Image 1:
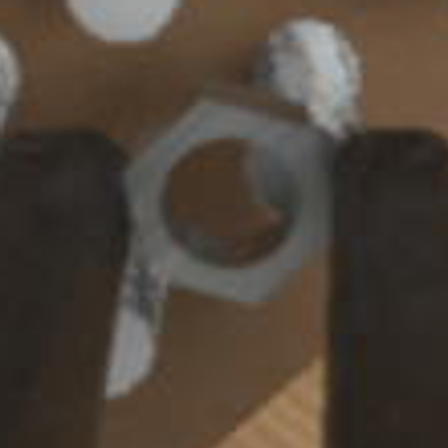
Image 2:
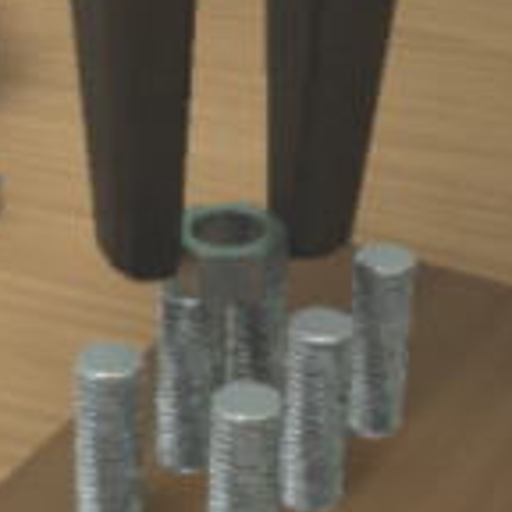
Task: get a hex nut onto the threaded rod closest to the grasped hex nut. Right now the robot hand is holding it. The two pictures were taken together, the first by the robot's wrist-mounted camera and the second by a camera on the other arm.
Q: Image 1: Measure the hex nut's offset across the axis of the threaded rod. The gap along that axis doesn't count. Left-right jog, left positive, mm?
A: -3.5 mm
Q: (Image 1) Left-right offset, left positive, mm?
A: 3.5 mm
